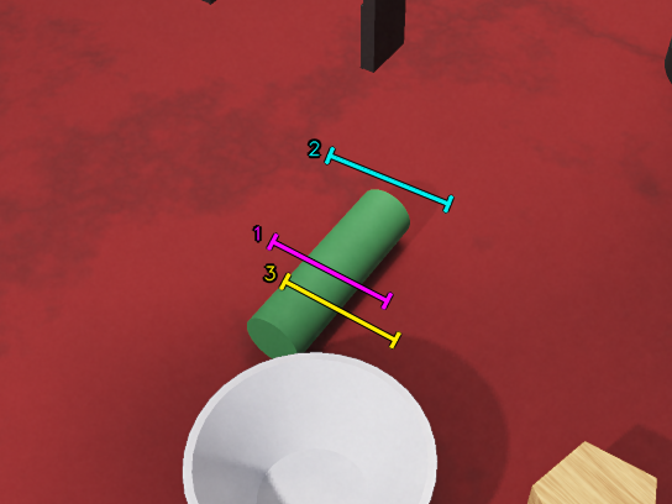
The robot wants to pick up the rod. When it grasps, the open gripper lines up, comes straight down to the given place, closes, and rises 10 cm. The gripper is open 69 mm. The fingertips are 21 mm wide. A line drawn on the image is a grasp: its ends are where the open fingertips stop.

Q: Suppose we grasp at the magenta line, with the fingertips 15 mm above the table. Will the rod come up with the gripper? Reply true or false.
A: true
